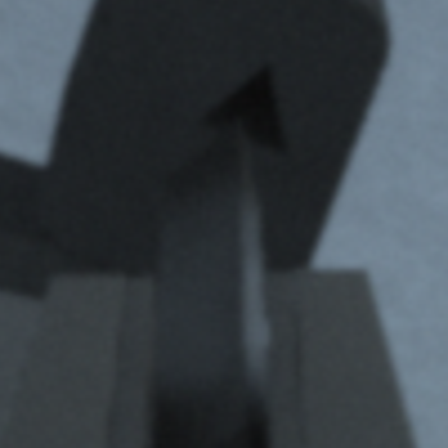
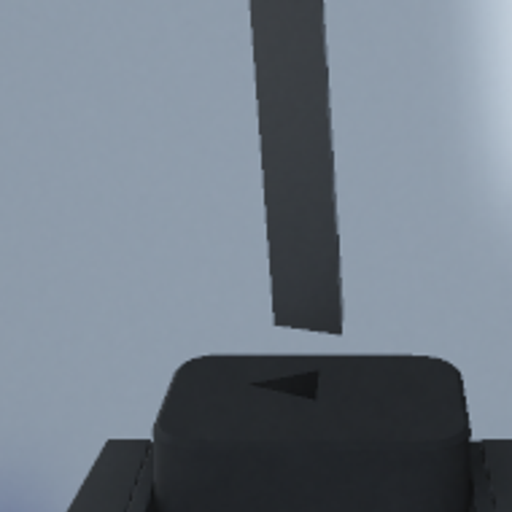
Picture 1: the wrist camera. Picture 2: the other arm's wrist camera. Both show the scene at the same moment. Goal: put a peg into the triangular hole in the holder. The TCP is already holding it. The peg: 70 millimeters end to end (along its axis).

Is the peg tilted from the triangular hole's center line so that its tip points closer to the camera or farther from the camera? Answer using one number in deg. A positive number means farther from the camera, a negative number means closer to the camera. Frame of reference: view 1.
3
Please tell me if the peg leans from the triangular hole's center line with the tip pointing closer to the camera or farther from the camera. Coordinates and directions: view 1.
Farther
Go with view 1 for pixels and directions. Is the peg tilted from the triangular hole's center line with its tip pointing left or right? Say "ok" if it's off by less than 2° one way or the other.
ok
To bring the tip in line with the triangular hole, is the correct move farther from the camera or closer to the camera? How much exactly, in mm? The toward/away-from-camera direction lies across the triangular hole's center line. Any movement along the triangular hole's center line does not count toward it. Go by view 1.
2.4 mm closer
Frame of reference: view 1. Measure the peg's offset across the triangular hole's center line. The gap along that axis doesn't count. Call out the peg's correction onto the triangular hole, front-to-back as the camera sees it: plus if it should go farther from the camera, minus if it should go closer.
-2.4 mm
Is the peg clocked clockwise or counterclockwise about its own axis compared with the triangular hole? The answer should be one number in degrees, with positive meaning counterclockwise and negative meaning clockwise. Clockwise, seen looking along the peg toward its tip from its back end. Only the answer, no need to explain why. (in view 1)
0
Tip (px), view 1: (221,167)
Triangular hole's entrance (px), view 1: (250,113)
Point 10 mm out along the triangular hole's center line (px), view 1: (250,150)
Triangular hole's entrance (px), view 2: (294,384)
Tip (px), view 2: (319,323)
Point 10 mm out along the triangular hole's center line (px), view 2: (293,304)
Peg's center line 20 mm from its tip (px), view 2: (308,156)
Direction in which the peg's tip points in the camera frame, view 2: [0.06, 0.97, 0.22]
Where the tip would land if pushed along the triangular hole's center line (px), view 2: (320,390)
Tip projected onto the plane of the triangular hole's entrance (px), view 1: (222,136)
